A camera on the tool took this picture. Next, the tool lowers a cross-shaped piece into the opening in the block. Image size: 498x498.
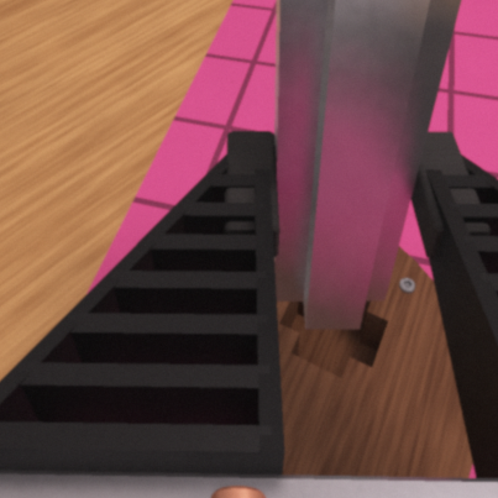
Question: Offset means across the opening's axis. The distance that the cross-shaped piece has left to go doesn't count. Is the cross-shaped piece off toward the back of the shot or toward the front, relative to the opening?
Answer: Toward the front
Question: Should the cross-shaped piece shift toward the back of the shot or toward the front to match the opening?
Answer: Toward the back
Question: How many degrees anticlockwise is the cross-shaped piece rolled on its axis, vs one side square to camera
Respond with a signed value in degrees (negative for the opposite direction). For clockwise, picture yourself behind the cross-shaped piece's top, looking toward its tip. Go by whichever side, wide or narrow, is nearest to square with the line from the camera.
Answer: 12
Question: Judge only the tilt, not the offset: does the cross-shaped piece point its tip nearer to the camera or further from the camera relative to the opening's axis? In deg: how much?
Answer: 0°
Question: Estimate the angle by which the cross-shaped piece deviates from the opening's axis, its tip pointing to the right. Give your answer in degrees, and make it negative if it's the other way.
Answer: 0
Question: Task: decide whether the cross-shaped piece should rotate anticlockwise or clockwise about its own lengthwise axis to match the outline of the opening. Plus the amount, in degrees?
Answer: Clockwise, 27°
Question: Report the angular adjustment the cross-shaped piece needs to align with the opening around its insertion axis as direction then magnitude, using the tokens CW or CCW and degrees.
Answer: CW 27
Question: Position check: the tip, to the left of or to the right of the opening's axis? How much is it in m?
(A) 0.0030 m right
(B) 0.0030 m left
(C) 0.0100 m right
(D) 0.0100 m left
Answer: B
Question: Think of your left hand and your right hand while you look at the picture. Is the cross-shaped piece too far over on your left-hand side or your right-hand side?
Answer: It's too far over on the left-hand side.
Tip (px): (326, 277)
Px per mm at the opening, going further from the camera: 3.5
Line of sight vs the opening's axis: 28°
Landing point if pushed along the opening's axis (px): (316, 361)
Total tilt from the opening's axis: 0°
